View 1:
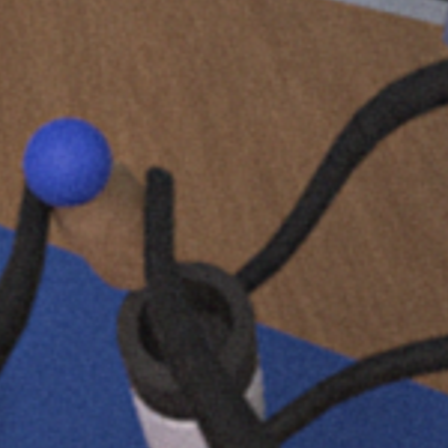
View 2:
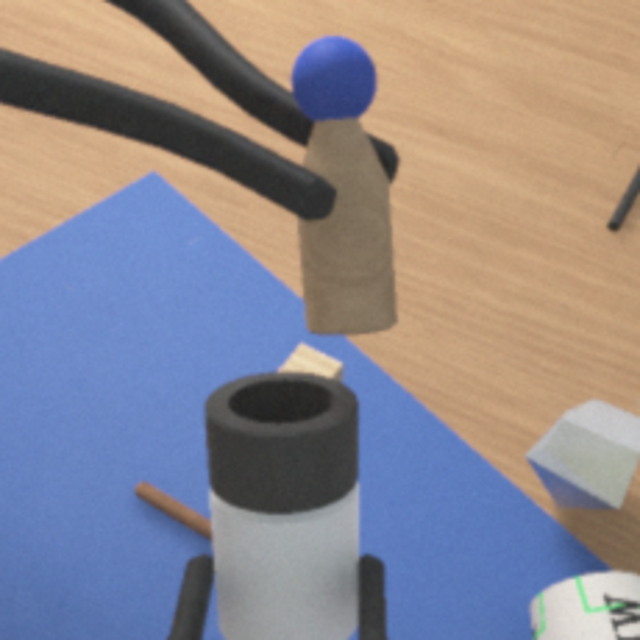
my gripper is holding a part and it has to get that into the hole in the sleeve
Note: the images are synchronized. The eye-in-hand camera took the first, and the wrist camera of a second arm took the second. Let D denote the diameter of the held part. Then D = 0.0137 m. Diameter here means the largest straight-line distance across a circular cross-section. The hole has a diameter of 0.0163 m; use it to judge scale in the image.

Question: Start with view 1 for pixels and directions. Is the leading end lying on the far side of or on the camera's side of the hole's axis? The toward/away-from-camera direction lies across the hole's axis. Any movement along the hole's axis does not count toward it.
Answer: far side
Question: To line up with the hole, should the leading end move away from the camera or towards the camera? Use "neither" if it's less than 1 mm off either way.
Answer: towards
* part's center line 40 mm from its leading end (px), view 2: (331,48)
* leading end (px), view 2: (352,328)
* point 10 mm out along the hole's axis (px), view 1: (179,293)
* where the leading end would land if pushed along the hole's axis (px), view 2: (352,395)
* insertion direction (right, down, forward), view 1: [0.08, 0.67, 0.74]
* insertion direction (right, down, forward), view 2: [0.00, 0.91, 0.41]
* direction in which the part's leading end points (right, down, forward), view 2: [0.07, 0.97, 0.22]
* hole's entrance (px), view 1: (185,322)
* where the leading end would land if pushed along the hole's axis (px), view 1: (140,282)
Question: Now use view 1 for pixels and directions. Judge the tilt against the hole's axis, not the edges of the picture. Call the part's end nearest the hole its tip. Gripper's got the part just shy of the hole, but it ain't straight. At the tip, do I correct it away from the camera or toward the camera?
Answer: Toward
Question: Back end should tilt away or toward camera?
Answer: away
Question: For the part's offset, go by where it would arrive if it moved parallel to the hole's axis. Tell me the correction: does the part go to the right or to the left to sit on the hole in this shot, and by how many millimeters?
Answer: To the right, 5.8 millimeters
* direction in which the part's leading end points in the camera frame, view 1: [0.20, 0.53, 0.83]
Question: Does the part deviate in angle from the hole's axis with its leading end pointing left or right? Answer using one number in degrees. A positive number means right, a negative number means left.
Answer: +9
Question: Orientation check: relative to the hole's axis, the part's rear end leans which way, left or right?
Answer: left
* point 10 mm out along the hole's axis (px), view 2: (279,338)
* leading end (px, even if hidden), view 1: (132,249)
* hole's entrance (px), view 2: (281,400)
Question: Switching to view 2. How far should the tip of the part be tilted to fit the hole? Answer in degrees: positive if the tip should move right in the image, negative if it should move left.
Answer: -3°
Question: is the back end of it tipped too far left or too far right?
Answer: left
